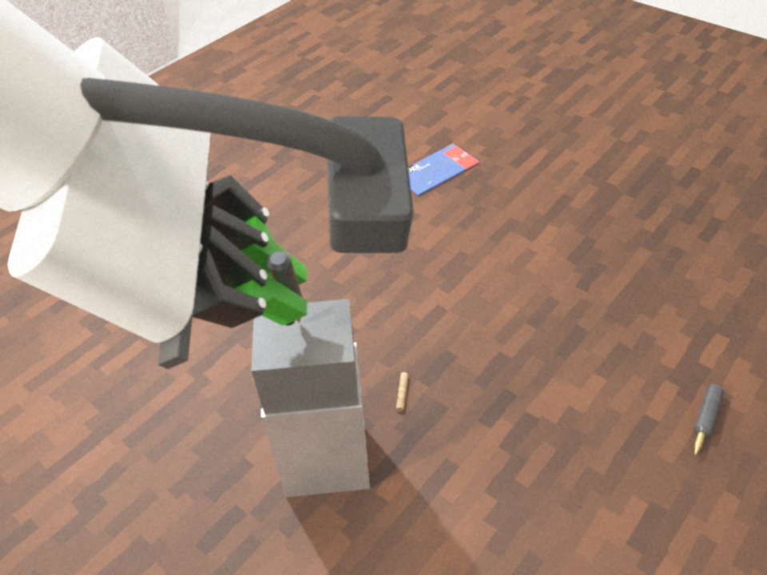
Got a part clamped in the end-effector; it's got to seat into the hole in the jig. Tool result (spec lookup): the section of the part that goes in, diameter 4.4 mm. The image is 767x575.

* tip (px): (299, 322)
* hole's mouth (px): (288, 320)
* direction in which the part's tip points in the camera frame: [0.07, 0.54, 0.84]
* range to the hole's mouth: 37.9 cm
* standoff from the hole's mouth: 1.2 mm
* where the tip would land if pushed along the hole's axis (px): (299, 323)
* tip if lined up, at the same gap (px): (288, 319)
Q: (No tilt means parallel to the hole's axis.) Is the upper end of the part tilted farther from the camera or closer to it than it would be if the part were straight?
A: closer
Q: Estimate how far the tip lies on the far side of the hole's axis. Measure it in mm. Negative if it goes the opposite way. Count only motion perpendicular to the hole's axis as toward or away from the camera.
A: -3.6
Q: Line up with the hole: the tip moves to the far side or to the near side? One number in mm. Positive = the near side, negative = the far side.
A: -3.6
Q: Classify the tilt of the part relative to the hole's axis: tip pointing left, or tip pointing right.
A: right
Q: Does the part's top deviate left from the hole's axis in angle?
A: yes
